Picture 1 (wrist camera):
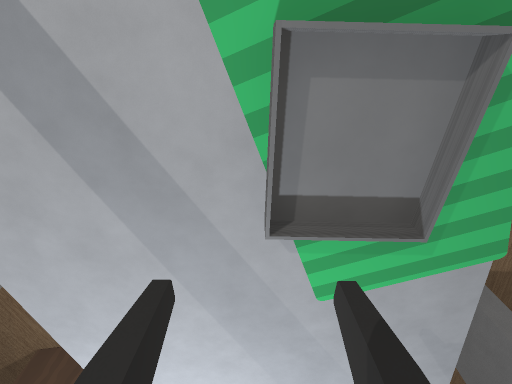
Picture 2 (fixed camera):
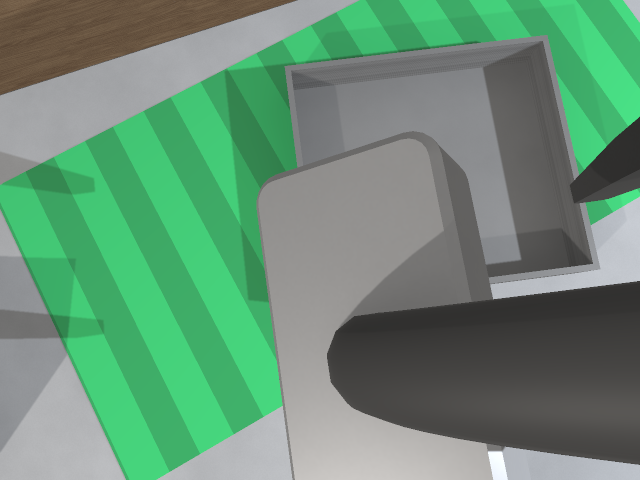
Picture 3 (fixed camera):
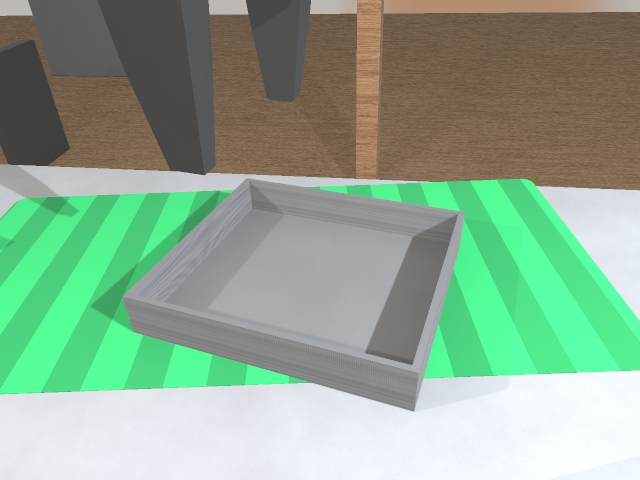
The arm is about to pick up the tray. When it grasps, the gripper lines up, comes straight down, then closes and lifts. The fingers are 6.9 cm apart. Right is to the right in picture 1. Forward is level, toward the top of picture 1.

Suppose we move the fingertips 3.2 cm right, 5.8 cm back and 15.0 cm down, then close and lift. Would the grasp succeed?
Yes

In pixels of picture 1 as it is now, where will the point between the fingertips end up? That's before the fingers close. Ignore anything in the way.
(285, 211)

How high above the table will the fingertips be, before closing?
0.7 cm

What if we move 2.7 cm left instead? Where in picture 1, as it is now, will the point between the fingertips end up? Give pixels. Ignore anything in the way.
(192, 289)

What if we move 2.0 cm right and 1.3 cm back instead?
(298, 308)

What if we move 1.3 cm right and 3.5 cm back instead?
(280, 337)

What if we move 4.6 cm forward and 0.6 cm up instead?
(253, 204)
